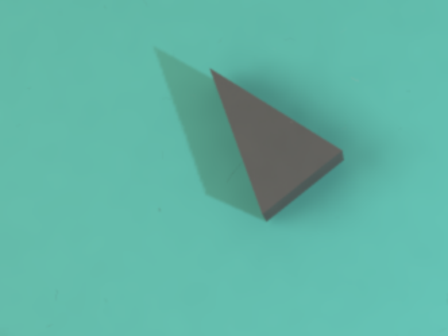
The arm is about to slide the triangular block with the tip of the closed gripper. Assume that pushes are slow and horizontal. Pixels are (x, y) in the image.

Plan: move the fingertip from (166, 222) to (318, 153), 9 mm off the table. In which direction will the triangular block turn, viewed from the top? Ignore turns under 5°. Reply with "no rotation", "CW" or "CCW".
CCW
